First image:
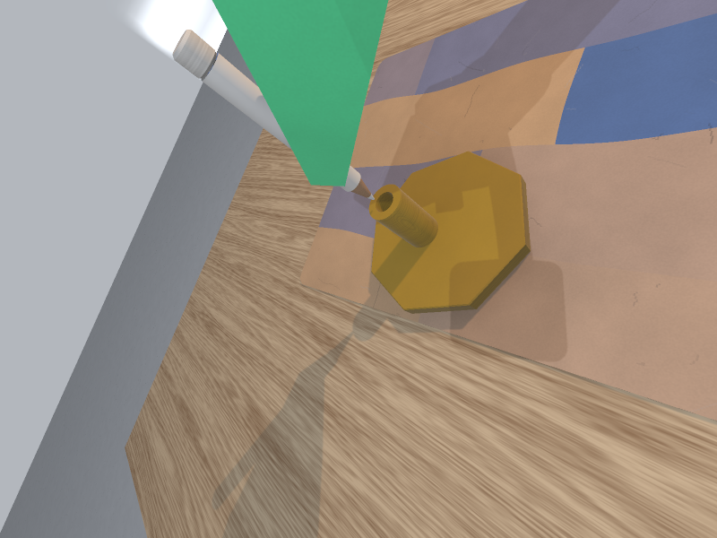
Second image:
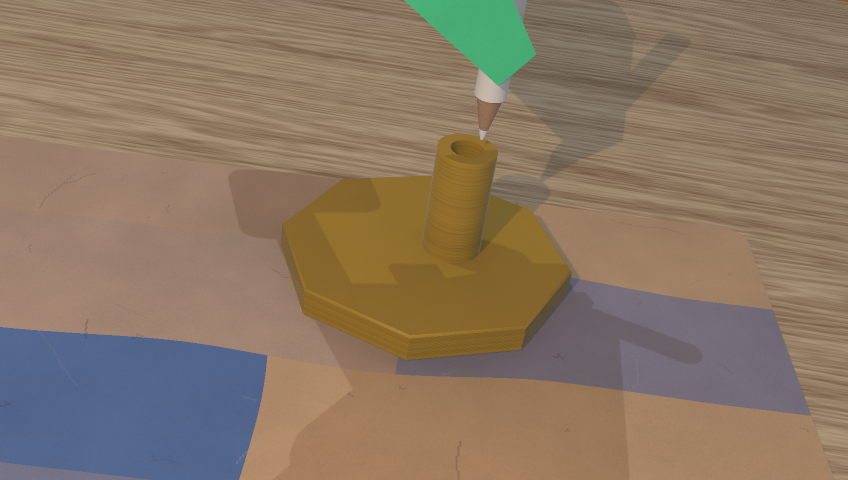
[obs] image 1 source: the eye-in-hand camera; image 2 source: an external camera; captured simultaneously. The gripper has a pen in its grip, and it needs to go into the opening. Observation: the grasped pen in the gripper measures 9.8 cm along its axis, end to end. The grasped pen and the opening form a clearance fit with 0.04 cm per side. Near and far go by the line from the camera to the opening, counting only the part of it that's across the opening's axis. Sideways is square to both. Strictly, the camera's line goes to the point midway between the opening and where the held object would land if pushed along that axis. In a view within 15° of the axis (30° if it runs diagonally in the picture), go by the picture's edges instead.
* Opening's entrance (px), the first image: (384, 201)
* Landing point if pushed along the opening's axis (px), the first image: (378, 202)
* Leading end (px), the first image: (373, 199)
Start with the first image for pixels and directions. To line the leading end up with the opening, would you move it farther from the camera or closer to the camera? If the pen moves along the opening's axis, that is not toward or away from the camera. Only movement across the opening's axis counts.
Closer
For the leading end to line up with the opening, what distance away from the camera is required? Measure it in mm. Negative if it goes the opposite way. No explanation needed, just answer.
-3
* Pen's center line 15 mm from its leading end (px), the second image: (489, 99)
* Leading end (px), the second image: (481, 139)
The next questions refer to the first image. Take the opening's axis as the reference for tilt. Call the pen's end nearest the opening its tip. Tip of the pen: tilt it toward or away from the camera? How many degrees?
Away, 2°
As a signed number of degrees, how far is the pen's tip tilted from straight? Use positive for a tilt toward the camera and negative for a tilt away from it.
+2°
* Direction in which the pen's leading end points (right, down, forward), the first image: [0.64, 0.34, 0.68]
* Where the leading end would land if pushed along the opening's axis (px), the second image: (479, 149)
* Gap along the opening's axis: 4 mm
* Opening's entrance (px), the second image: (467, 148)
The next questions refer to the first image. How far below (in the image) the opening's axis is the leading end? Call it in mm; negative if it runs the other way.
2
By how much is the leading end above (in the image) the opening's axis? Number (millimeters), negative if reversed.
-2
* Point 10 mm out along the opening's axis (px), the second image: (472, 122)
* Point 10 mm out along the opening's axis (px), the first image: (372, 192)
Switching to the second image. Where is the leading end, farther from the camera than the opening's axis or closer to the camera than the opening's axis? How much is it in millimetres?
1 mm farther
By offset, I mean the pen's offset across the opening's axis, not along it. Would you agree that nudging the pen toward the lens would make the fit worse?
No
